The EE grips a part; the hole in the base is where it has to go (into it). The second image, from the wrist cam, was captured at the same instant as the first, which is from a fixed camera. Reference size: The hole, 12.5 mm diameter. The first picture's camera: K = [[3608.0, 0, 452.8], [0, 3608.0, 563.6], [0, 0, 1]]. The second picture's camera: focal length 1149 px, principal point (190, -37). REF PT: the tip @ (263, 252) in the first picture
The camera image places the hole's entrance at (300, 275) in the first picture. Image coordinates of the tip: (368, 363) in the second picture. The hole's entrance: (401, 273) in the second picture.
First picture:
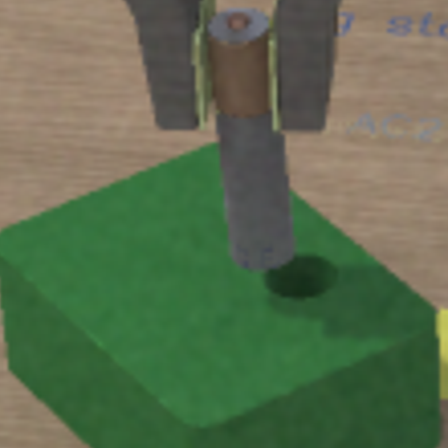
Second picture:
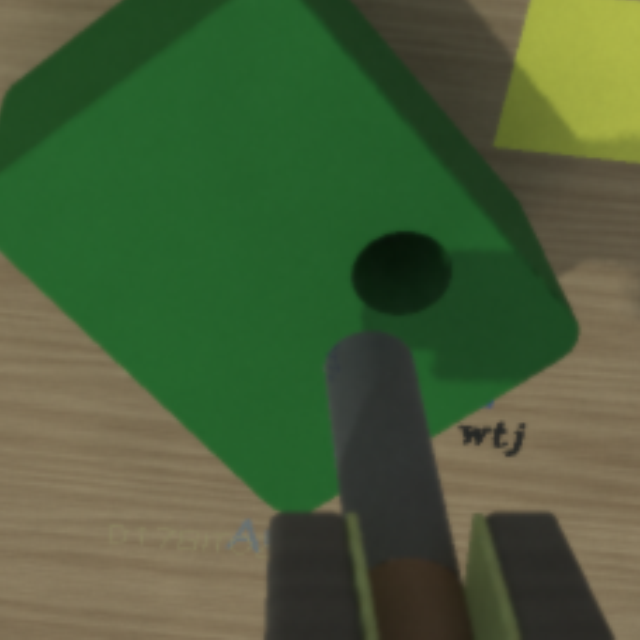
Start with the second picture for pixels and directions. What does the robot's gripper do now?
Swing the part's rear end 2° to the right, pivoting on its tip. Shift the part 6.5 mm to the right and 4.5 mm nearer to the camera. Then slide it straight in.
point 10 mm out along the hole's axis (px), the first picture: (297, 226)
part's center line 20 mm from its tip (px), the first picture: (252, 152)
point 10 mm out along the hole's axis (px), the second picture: (417, 328)
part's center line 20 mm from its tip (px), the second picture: (392, 505)
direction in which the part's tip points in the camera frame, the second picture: [0.02, -0.40, 0.92]
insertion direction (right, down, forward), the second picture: [-0.01, -0.37, 0.93]
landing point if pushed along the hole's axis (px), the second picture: (358, 314)
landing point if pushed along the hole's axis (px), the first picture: (266, 297)

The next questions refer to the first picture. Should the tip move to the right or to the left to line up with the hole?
right

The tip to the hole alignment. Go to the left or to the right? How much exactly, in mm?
right, 5.8 mm
